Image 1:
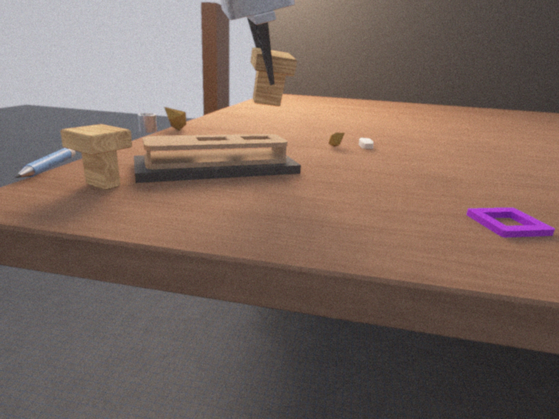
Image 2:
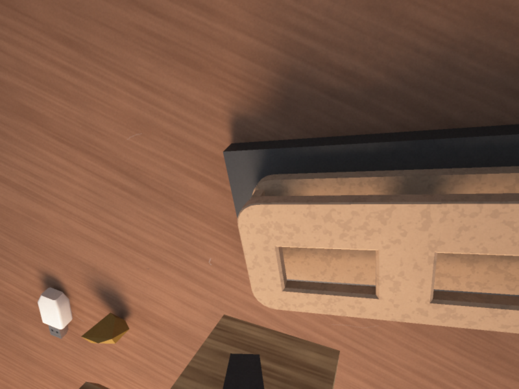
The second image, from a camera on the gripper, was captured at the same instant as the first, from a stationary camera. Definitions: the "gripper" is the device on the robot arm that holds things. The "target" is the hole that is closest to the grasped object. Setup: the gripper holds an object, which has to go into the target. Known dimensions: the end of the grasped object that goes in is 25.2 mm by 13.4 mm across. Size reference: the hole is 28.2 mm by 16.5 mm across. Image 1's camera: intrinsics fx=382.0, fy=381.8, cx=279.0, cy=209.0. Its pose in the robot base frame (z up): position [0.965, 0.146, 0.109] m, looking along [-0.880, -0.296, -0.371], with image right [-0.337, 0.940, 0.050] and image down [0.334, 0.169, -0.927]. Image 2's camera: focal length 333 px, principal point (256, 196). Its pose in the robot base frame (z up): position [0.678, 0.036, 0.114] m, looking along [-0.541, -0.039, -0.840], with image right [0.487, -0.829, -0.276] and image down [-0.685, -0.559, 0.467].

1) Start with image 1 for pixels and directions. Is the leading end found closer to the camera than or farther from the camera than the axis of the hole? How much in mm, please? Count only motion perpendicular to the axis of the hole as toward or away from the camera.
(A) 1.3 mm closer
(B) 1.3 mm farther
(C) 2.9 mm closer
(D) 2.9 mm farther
C
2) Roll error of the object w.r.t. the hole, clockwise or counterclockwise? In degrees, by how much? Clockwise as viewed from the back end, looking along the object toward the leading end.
clockwise, 9°
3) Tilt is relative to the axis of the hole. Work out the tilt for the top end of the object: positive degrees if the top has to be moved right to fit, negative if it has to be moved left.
-7°
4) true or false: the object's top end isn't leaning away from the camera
true
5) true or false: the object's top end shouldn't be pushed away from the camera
false
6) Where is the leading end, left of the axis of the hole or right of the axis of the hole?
right
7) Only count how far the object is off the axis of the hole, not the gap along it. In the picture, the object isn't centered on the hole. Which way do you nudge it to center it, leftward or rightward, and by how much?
Leftward, 8.0 mm
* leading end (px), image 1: (266, 103)
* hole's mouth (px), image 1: (256, 137)
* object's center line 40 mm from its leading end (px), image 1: (273, 59)
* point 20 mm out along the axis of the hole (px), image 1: (257, 117)
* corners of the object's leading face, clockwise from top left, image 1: (253, 100), (276, 103), (278, 106), (255, 103)
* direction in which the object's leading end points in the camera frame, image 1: [-0.17, 0.86, 0.48]
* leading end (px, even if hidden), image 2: (278, 352)
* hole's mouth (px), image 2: (326, 272)
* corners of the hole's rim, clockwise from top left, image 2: (277, 248), (376, 252), (376, 296), (284, 289)
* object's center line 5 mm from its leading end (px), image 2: (270, 369)
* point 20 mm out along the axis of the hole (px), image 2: (318, 324)
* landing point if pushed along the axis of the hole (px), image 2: (302, 257)
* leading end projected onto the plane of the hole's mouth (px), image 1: (264, 138)
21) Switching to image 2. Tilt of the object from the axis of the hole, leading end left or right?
right
